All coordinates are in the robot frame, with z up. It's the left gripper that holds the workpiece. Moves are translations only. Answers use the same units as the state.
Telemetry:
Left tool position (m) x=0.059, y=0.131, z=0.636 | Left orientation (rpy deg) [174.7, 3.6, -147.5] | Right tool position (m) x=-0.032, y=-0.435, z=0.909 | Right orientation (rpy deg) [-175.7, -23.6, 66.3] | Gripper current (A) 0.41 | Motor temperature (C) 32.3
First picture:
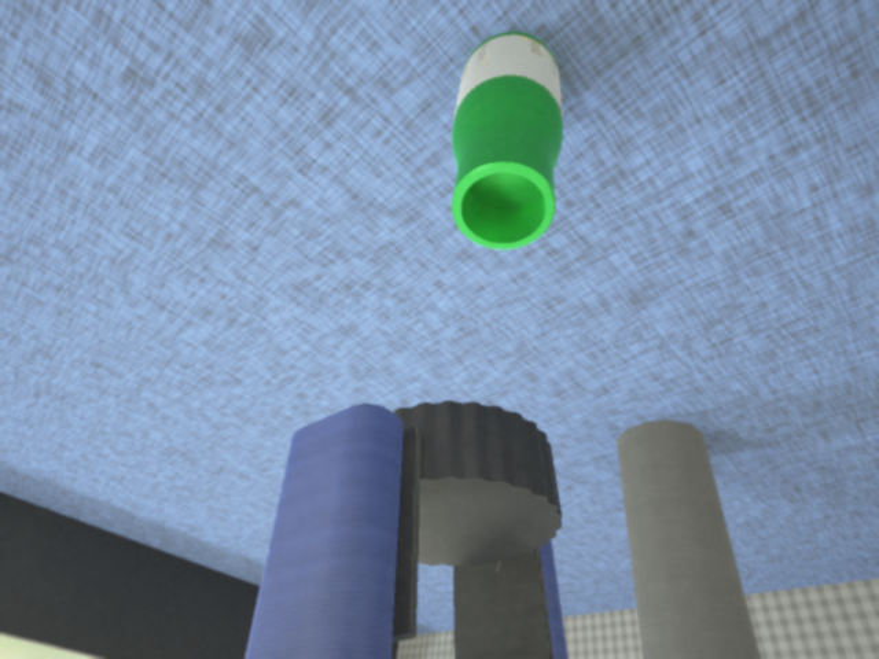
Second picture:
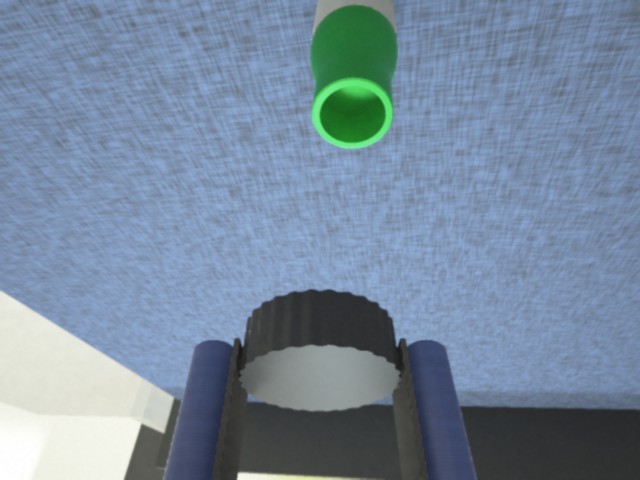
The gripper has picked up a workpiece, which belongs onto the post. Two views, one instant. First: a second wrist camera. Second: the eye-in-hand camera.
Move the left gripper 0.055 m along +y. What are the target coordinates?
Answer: x=0.059, y=0.186, z=0.636
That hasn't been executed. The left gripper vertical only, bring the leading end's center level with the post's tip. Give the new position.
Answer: x=0.059, y=0.131, z=0.555
